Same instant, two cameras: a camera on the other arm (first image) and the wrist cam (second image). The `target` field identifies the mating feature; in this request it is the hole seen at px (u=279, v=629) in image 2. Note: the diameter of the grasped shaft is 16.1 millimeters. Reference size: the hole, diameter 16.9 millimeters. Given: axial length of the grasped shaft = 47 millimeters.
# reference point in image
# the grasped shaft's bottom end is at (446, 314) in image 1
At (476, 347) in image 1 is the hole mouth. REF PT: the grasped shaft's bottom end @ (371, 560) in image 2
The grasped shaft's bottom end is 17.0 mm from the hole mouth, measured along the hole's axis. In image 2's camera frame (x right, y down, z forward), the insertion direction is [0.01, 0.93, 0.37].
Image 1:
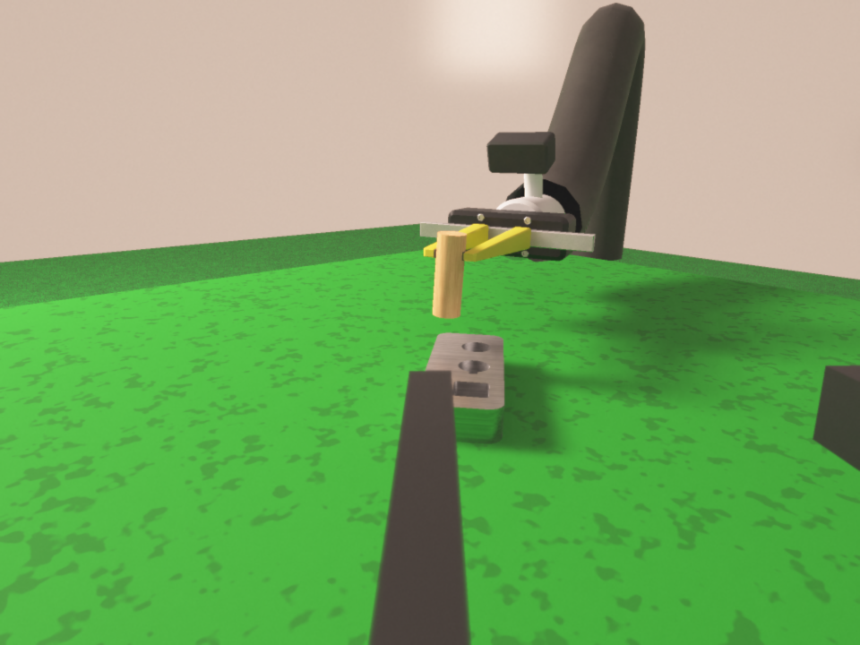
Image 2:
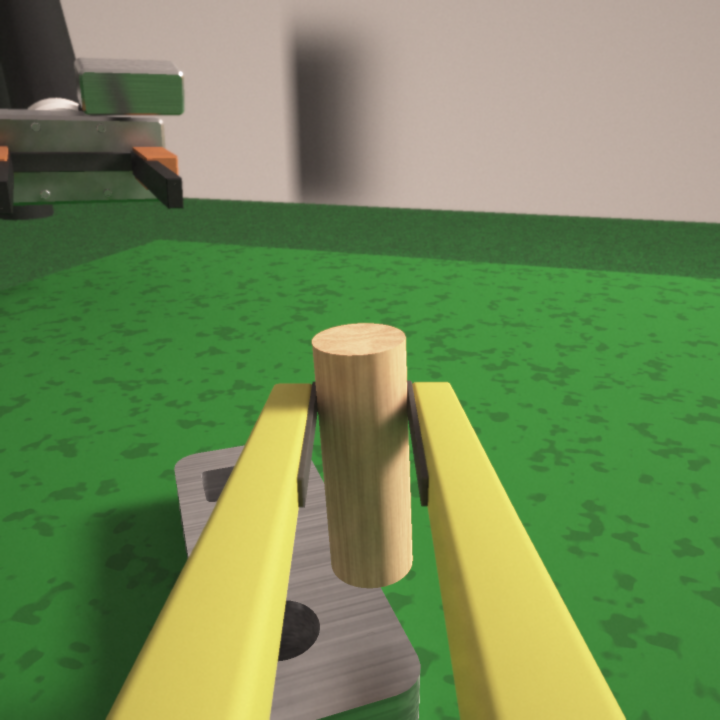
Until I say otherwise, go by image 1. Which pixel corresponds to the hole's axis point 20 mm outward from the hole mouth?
(477, 313)
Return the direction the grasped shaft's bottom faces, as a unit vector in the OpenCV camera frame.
[-0.06, 0.95, 0.31]
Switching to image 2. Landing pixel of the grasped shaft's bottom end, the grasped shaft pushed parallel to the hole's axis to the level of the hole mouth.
(371, 627)
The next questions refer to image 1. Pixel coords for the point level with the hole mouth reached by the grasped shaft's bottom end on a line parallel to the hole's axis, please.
(445, 341)
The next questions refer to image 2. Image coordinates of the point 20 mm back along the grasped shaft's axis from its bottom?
(366, 473)
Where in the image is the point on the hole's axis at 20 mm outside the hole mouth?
(273, 549)
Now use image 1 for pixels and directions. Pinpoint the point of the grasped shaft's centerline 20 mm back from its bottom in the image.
(448, 280)
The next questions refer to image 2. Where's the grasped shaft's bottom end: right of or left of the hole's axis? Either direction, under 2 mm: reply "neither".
Right
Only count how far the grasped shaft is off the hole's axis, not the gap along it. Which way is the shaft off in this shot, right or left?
It's off to the right.
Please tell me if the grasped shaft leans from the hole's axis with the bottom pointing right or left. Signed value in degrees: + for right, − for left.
3
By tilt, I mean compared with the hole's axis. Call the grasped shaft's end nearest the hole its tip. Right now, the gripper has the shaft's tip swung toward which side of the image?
Right
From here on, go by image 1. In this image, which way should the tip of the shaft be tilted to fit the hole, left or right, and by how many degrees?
Right, 2 degrees
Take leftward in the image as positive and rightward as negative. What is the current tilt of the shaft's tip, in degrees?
2°
